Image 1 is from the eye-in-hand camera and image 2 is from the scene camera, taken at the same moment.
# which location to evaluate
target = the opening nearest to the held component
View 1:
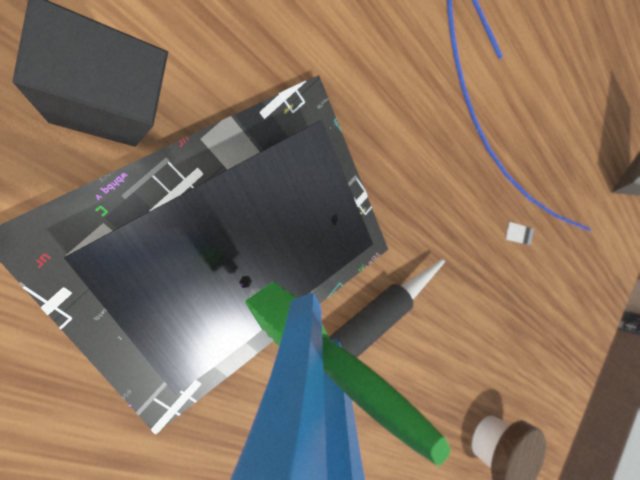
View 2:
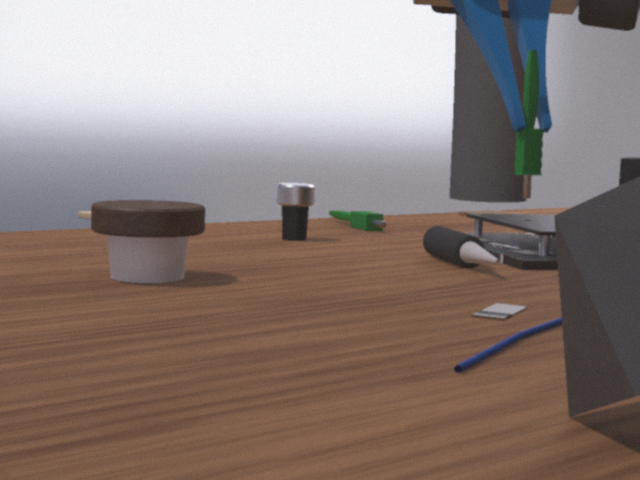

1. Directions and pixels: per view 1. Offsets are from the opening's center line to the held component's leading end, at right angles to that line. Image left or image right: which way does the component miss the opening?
Image left

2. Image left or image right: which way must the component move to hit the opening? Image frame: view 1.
Image right

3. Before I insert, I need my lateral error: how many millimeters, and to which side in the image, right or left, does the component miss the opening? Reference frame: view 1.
1.1 mm, left

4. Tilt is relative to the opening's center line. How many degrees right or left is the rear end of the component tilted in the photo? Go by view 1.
2° left.

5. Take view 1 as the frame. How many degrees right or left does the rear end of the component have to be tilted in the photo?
2° right.

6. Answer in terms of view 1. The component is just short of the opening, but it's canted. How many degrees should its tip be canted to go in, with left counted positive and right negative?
+2°

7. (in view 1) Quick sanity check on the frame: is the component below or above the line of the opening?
Below
